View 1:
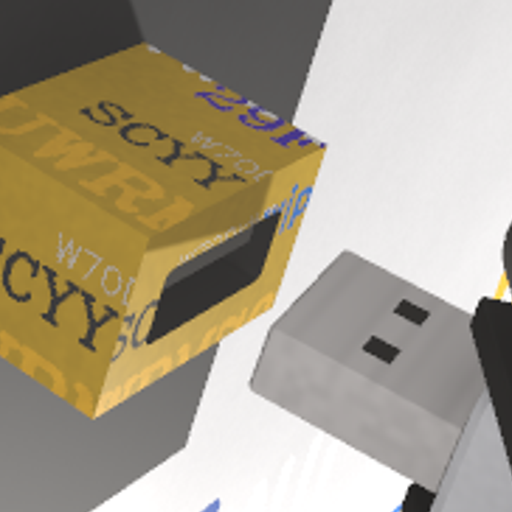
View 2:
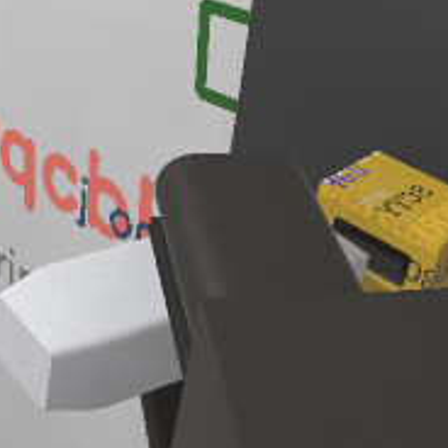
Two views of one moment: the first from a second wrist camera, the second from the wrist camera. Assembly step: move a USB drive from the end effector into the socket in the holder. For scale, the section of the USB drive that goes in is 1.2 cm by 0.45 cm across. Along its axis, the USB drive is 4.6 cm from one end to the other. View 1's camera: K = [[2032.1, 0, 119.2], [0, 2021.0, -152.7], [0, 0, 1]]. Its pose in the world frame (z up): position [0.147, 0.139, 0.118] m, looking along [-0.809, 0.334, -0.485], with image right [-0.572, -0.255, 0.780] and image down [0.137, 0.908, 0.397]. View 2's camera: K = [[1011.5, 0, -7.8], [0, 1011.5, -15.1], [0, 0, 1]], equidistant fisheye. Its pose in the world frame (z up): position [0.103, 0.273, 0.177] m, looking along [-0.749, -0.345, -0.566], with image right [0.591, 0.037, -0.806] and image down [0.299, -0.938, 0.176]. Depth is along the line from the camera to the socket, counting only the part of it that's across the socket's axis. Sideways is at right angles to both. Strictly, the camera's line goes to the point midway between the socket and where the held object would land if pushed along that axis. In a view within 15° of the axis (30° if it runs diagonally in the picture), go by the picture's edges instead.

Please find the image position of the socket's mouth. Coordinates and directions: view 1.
[216, 275]

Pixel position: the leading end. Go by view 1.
[297, 315]

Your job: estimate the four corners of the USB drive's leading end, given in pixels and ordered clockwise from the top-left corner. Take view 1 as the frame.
[345, 246], [322, 306], [245, 390], [269, 325]

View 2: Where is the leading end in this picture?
[334, 246]

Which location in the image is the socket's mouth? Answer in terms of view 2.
[368, 251]

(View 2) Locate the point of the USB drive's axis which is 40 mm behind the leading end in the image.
[69, 337]

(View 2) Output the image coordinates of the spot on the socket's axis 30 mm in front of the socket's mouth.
[215, 346]

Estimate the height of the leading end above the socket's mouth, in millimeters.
4.4 mm

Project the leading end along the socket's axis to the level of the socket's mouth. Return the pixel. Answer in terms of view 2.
[353, 234]

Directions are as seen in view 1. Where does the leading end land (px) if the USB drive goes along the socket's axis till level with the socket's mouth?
[236, 278]

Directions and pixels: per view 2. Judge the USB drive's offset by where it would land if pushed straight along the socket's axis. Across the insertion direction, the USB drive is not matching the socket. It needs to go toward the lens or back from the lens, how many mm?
Toward the lens, 0.7 mm.

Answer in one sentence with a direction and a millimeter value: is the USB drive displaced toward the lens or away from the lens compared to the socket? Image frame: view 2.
It is displaced 0.7 mm away from the lens.

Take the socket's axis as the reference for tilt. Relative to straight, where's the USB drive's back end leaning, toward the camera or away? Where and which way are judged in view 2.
It's leaning away from the camera.

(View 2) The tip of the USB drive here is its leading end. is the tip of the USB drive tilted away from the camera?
no

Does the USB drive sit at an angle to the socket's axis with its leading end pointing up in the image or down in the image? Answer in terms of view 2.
Down

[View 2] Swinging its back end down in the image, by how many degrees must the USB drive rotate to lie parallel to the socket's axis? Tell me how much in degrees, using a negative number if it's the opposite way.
7.9

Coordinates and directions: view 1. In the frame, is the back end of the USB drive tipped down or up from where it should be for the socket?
up

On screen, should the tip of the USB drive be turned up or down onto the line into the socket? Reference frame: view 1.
up
